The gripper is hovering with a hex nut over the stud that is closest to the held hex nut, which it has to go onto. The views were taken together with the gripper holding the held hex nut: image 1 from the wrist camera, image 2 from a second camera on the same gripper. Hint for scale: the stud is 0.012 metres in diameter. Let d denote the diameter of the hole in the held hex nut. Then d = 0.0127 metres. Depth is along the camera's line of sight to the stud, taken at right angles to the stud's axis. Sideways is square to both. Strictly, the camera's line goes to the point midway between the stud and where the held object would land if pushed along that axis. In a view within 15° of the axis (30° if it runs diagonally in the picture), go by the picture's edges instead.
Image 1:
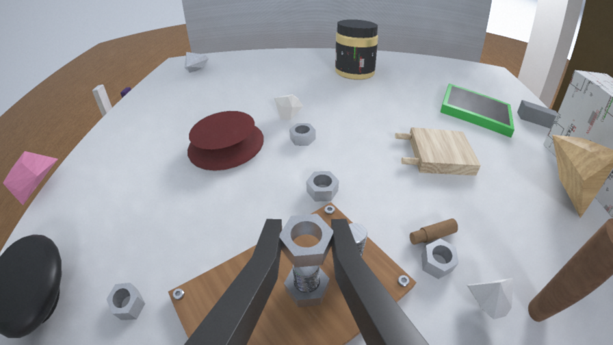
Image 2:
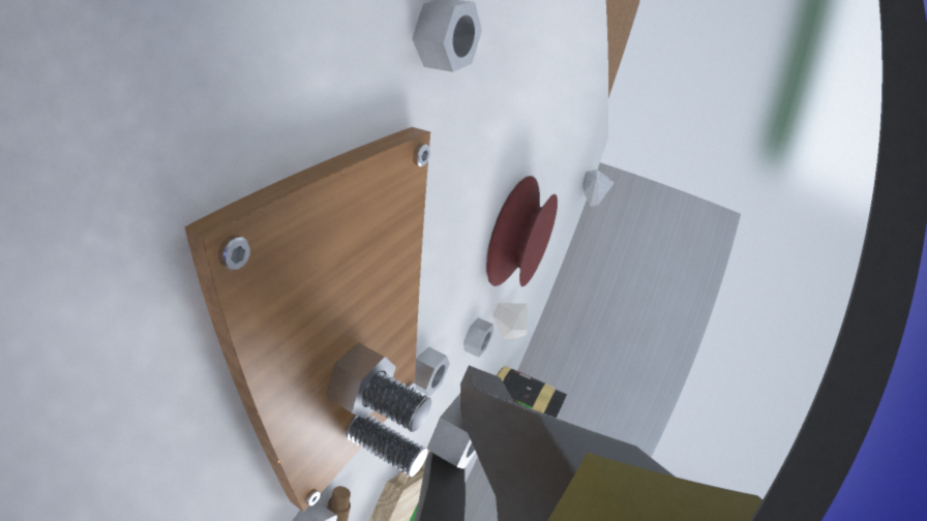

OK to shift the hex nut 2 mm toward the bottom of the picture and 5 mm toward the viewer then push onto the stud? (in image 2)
Not yet. Tilt the hex nut's rear end 2.1° toward the top of the picture, pivoting on its leading end. Then make that move, and push it straight on.
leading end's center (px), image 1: [306, 246]
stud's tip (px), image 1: [305, 264]
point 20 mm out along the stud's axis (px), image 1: [304, 239]
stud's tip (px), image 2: [421, 415]
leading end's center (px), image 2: [447, 422]
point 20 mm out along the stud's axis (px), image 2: [483, 447]
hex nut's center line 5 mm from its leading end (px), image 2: [462, 430]
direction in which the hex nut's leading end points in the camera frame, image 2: [-0.85, -0.37, 0.37]
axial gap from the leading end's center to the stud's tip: 7 mm
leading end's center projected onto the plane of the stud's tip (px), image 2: [428, 412]
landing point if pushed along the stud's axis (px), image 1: [306, 254]
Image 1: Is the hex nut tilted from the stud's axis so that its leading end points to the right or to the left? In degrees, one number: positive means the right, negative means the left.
-1.4
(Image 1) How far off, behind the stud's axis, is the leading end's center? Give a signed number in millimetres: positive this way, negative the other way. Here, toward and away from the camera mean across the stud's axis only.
5
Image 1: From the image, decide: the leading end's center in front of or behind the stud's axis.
behind
